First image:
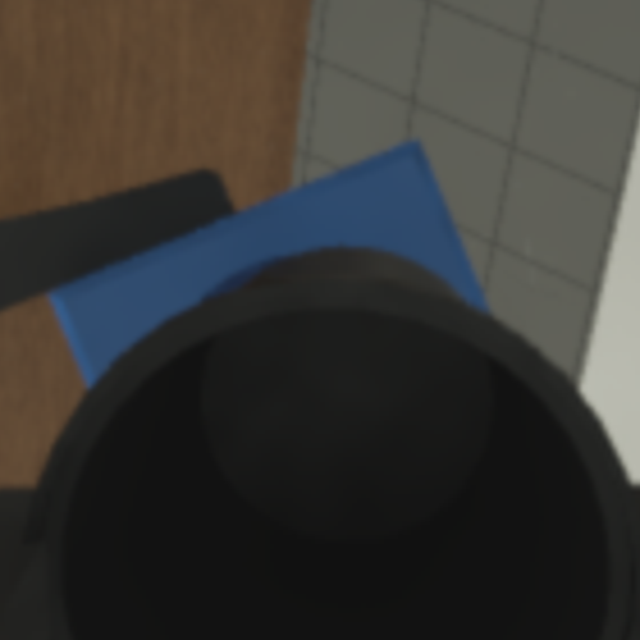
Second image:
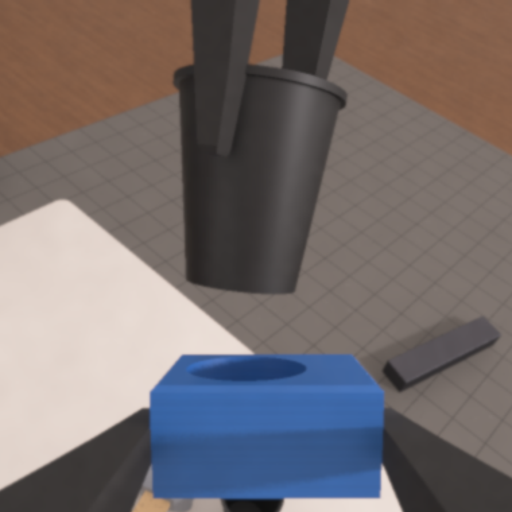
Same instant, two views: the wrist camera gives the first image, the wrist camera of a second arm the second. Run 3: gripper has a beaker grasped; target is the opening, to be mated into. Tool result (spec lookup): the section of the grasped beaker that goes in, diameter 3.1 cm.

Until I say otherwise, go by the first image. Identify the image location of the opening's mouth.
(308, 402)

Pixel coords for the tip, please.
(346, 398)

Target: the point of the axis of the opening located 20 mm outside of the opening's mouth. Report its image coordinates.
(305, 429)

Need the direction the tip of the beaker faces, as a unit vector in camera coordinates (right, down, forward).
[0.04, -0.18, 0.98]

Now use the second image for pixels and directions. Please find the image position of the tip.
(240, 284)

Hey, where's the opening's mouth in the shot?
(246, 367)

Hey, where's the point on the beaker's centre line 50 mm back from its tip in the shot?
(260, 95)

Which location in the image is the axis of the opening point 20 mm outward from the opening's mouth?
(246, 296)

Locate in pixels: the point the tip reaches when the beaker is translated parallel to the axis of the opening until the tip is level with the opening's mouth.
(241, 363)

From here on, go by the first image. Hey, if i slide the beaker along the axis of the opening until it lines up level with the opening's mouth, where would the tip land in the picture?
(345, 370)

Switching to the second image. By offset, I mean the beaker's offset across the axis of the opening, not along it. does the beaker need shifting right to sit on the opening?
yes

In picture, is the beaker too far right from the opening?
No

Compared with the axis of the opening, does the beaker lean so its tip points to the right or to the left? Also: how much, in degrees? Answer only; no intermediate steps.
left, 6°

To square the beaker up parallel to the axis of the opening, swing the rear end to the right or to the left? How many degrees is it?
left, 6°

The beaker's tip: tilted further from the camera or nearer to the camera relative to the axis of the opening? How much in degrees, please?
further, 4°

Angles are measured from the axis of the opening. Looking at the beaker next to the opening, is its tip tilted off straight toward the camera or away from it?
Its tip is tilted off away from the camera.

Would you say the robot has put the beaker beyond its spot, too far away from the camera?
Yes

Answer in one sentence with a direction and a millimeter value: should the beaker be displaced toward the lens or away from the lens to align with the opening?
It should be displaced 5.3 mm toward the lens.

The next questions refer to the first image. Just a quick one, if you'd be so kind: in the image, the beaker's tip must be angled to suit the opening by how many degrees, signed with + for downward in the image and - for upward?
+7°

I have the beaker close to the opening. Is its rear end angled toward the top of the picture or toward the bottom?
Bottom

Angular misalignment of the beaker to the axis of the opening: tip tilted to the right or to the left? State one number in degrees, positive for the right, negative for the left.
1
